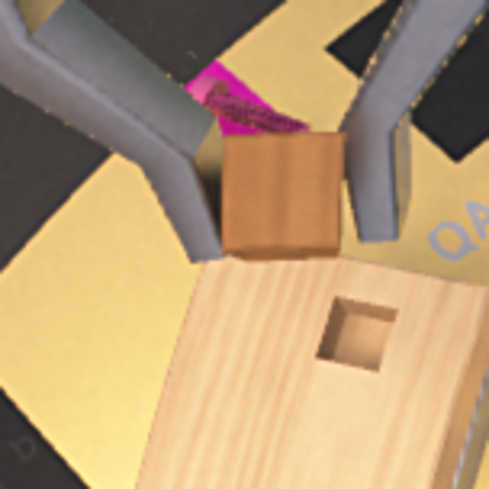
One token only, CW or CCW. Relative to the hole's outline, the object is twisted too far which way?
CCW
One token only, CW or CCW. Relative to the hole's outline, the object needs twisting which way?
CW
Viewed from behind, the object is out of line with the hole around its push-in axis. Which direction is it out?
Counterclockwise
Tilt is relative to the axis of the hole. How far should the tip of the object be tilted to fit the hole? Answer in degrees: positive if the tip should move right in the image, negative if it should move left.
+12°
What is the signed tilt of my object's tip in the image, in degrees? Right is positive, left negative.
-12°
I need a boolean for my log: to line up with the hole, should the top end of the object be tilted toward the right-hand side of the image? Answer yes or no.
no
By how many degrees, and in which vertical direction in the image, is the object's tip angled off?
17° up
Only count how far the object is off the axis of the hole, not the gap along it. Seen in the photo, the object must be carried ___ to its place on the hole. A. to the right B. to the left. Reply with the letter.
B
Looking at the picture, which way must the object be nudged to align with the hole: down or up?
Up
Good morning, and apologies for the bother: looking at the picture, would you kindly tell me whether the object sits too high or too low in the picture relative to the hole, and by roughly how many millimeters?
Too low, by 1.2 mm
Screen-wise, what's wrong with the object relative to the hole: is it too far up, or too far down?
It's too far down on the screen.
